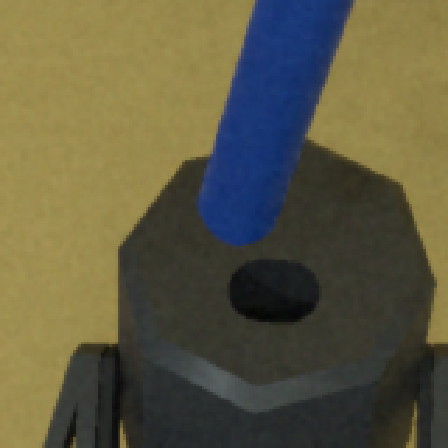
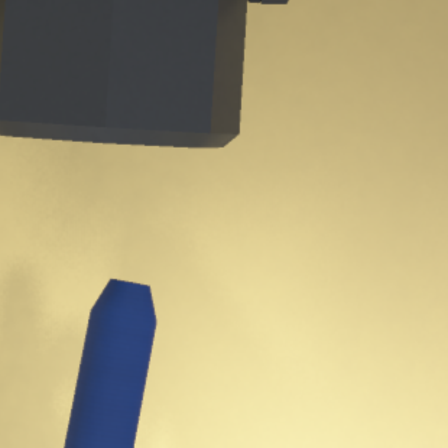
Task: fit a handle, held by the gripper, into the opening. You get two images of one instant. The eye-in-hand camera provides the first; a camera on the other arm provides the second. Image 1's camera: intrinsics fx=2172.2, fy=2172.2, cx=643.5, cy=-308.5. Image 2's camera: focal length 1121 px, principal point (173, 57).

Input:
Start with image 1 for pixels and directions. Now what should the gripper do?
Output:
Tilt the handle's back end 7° left and 7° farther from the camera, pivoting on its leading end. Roll it 19° counterclockwise, as seen from its back end. Shift the handle 4.8 mm right and 2.8 mm farther from the camera. Then guide it straight in.
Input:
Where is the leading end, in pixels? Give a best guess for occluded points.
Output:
(231, 226)
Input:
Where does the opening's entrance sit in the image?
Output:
(274, 291)
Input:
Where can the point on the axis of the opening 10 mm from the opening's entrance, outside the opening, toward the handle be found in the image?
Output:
(278, 238)
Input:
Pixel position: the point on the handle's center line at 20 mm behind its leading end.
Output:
(262, 132)
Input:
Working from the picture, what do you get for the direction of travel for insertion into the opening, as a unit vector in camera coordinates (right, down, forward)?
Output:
[-0.16, 0.73, 0.67]
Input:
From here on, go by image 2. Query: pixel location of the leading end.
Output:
(130, 282)
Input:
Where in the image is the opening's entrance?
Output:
(101, 140)
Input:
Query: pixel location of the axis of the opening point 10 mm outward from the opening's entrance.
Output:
(95, 223)
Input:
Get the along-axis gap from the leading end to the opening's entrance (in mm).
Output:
16.3
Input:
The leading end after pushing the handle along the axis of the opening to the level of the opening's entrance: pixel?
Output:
(139, 143)
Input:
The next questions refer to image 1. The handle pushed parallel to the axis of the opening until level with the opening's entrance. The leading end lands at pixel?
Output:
(227, 313)
